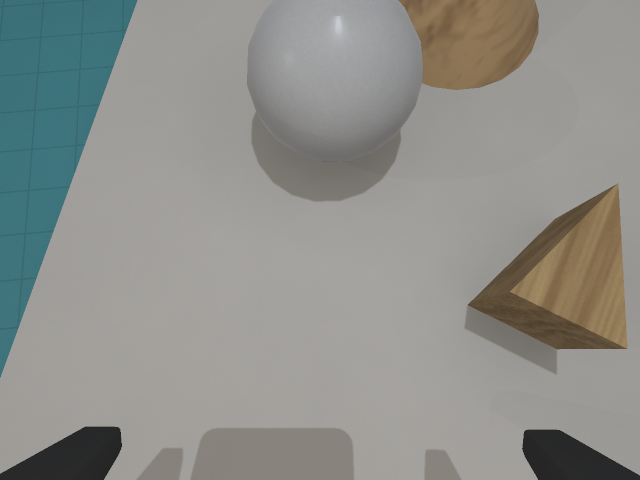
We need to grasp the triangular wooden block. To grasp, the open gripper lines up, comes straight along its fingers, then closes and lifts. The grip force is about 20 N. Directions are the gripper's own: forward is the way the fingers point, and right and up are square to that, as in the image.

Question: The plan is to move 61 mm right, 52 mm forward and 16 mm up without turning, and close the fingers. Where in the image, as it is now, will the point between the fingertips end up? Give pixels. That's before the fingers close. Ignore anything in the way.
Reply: (531, 279)

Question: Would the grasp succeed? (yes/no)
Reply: yes

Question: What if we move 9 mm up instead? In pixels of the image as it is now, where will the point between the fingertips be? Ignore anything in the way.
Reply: (321, 396)

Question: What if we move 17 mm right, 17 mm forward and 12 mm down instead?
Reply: (399, 438)

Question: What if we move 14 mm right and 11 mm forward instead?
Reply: (391, 406)

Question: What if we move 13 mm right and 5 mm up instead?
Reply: (391, 417)

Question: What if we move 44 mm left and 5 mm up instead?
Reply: (76, 414)
